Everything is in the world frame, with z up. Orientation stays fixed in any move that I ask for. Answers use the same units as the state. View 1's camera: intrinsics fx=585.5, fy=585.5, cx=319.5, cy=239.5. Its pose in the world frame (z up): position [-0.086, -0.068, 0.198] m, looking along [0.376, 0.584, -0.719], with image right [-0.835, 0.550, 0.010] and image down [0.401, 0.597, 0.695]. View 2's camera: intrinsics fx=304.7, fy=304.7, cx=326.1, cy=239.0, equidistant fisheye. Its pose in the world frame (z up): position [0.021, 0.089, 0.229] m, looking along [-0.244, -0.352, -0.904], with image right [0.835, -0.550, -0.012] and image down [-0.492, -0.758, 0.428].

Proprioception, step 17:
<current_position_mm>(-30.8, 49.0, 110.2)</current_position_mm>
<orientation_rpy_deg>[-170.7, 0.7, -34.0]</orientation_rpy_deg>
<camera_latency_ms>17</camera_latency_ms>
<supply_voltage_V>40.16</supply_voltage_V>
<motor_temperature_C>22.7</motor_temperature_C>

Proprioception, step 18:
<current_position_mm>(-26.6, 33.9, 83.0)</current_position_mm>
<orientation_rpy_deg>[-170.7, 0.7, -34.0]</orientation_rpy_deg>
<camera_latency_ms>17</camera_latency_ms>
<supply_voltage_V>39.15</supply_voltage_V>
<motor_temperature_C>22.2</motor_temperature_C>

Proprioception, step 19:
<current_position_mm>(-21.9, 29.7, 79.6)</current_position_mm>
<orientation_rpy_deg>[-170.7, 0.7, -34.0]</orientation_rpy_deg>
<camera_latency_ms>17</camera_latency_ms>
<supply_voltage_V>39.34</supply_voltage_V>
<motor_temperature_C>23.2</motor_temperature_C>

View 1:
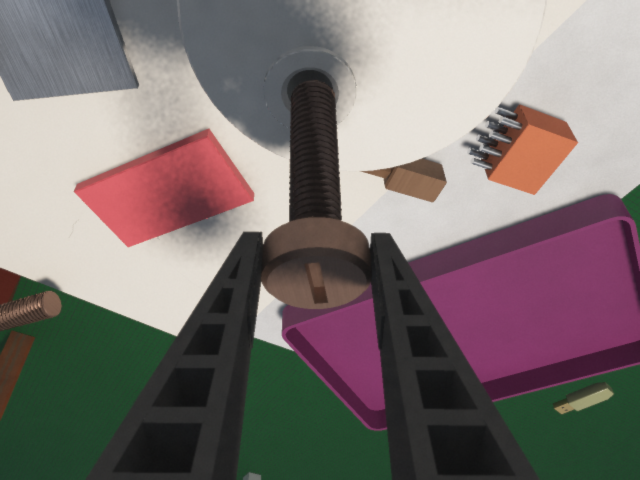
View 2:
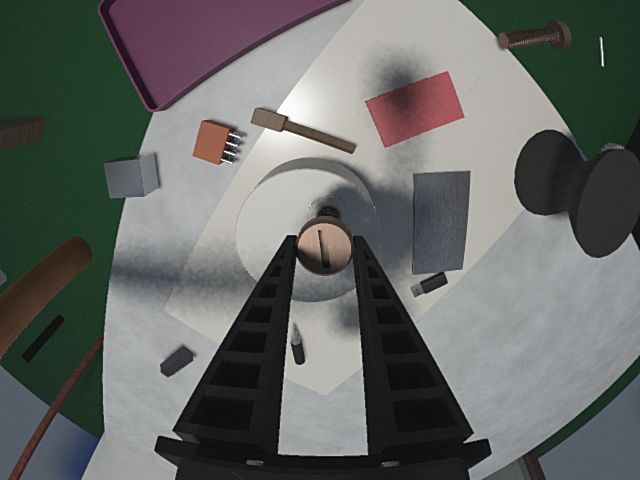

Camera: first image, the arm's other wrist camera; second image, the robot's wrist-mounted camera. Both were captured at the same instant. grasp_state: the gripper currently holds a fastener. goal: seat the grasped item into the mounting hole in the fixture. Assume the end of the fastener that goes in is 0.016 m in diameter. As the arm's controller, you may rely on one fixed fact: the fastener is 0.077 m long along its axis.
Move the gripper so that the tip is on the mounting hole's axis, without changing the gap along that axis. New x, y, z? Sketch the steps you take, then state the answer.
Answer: Now at (-21.9, 29.7, 79.6)
Move by (0.9, -0.6, 0.0)
x: -21.9 + 0.9 = -21.0
y: 29.7 - 0.6 = 29.1
z: 79.6 + 0.0 = 79.6
So: (-21.0, 29.1, 79.6)

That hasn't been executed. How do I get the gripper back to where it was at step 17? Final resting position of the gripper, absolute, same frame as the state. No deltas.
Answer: (-30.8, 49.0, 110.2)
